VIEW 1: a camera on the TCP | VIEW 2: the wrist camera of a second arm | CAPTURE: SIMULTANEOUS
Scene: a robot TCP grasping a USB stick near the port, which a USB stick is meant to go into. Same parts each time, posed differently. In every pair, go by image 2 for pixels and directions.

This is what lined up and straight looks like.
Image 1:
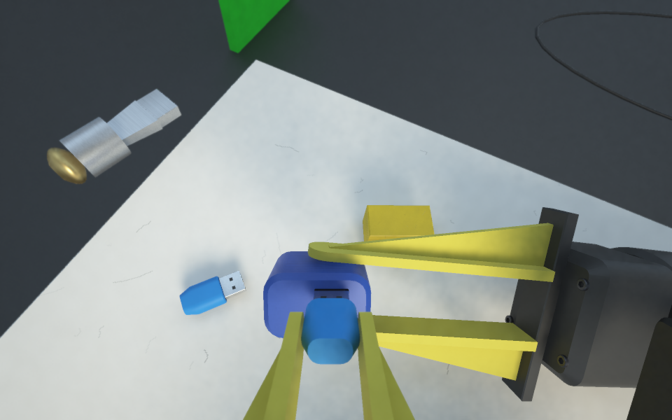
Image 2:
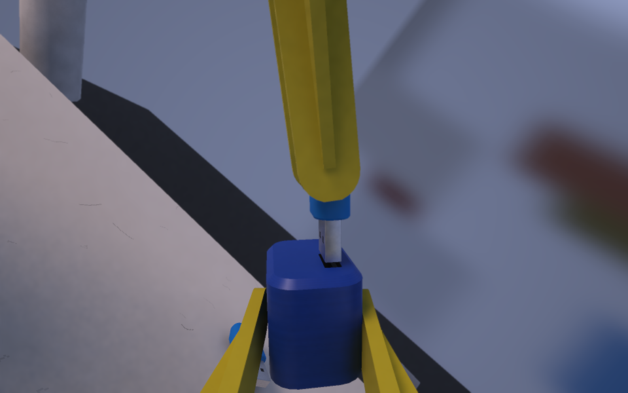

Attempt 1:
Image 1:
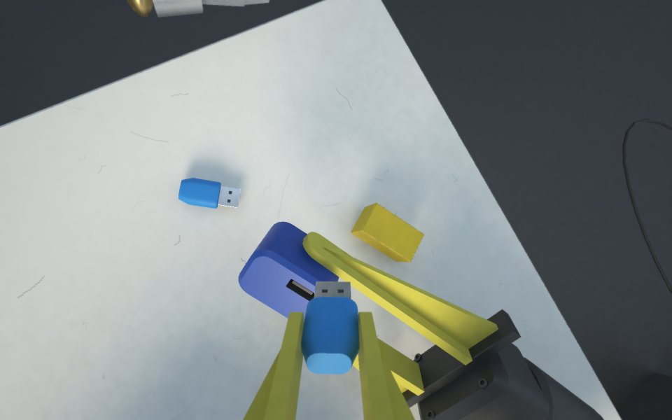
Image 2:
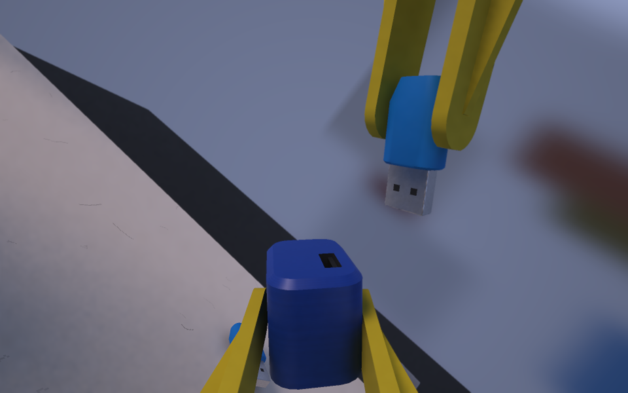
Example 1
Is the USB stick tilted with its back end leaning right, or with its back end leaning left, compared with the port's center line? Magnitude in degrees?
right, 5 degrees

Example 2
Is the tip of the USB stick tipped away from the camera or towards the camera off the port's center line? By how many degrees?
away, 5 degrees

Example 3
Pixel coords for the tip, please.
x=407, y=209
